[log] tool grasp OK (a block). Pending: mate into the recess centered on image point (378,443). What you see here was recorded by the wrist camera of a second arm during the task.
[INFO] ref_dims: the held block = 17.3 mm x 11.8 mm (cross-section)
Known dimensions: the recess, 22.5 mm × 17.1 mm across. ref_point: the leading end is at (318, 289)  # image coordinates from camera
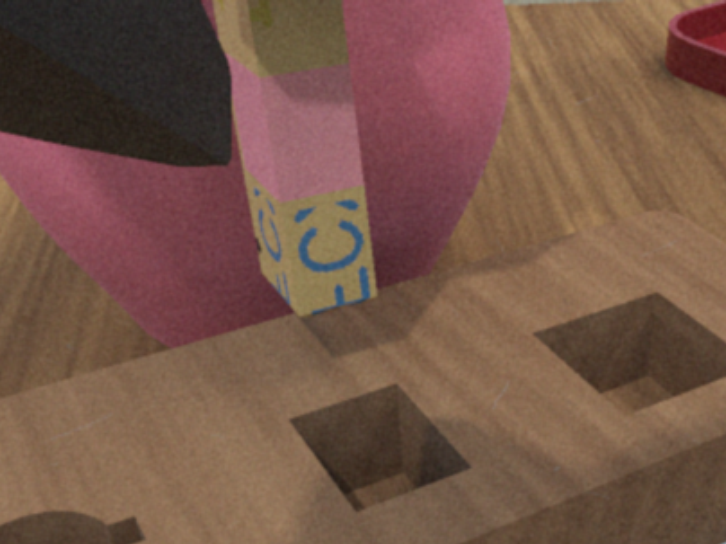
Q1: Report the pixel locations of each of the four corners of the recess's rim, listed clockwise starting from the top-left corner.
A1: (288, 419), (396, 383), (472, 467), (356, 512)
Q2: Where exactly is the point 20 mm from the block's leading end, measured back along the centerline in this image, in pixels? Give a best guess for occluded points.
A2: (299, 158)
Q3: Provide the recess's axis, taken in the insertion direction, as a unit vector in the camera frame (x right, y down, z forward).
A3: [-0.02, 0.78, 0.62]
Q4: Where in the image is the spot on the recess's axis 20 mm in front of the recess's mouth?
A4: (366, 319)
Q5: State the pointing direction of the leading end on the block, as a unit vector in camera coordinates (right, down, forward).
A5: [0.03, 0.83, 0.56]
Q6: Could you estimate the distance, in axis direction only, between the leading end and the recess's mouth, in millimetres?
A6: 9.9
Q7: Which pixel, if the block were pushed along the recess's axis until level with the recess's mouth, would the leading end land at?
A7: (325, 344)
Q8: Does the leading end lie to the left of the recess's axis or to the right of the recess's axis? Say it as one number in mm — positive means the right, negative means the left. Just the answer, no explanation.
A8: -6.0
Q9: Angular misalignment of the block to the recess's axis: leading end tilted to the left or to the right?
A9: right
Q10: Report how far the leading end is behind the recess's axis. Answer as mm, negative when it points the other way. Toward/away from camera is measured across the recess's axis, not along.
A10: 25.7
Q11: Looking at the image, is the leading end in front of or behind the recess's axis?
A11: behind
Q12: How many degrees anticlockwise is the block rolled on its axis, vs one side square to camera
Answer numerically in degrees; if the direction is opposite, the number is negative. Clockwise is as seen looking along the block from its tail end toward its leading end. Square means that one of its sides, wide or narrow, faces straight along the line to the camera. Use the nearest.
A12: 16
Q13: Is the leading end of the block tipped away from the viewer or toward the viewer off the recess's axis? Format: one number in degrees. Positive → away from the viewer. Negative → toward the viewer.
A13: -5
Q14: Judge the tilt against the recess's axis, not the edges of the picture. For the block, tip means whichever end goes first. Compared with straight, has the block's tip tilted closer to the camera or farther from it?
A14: Closer to the camera.
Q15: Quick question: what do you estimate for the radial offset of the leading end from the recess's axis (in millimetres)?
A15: 26.4
